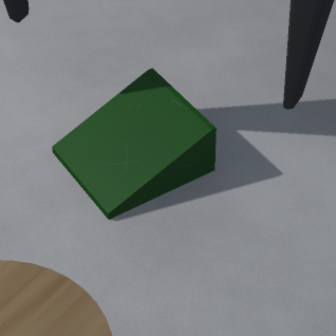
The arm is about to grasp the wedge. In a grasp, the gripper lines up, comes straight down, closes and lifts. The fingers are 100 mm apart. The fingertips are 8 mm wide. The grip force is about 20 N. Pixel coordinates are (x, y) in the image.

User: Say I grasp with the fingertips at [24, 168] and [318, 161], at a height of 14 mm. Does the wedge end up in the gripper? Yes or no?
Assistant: No
